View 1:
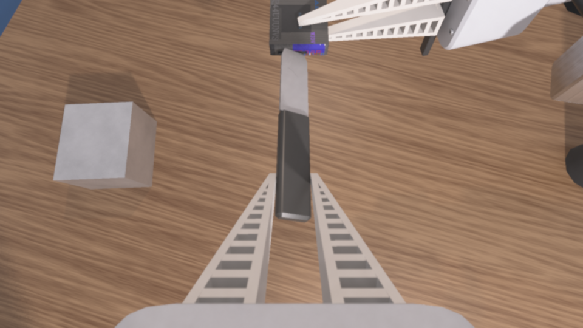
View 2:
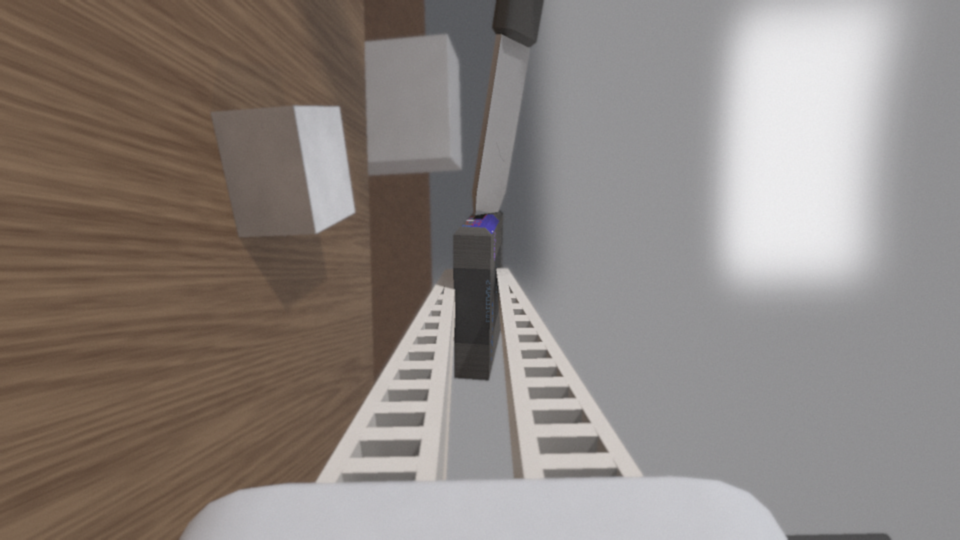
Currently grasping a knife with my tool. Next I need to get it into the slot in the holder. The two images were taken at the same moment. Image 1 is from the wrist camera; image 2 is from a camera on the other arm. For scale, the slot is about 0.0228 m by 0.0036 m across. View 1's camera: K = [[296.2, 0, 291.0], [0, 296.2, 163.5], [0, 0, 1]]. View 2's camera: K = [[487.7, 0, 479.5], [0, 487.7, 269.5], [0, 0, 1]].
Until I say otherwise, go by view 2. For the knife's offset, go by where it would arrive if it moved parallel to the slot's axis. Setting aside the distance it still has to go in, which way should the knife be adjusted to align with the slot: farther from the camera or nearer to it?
Farther
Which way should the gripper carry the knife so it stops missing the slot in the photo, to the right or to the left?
It should carry it to the left.
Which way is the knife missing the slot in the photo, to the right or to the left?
It's missing it to the right.
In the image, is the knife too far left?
No
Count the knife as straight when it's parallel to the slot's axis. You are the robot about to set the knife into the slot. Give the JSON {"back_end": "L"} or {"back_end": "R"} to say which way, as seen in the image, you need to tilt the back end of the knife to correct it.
{"back_end": "L"}
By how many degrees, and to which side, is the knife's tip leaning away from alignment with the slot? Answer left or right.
8.6 degrees, left
